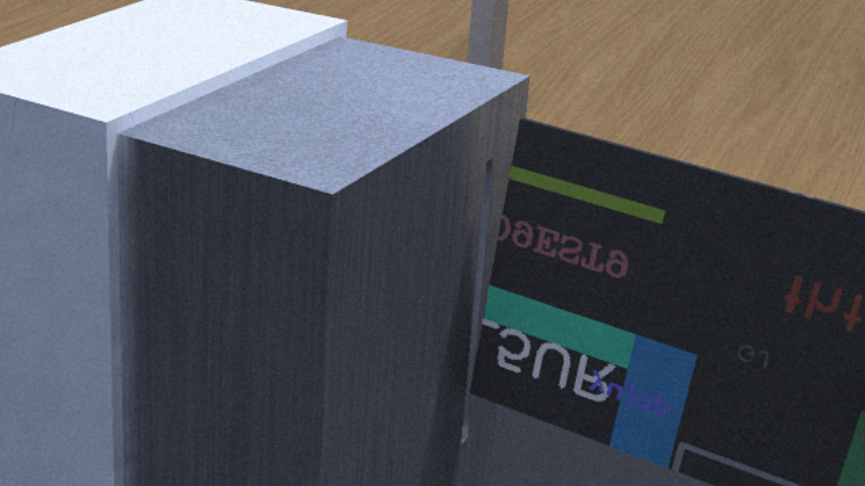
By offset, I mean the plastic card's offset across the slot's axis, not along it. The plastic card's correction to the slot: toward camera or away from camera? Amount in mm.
Away from camera, 4.2 mm.
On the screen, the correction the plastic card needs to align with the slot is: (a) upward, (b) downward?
(b) downward
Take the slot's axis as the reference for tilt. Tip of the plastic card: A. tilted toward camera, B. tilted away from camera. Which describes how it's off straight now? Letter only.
A
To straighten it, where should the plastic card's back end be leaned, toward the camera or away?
It should be leaned toward the camera.
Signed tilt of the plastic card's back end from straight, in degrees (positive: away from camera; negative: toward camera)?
+7°
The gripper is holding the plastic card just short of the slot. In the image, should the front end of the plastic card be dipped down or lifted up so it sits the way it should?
down
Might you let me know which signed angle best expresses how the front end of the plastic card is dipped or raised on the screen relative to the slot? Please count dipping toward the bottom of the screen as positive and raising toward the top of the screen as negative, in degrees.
-2°
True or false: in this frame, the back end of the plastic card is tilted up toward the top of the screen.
False
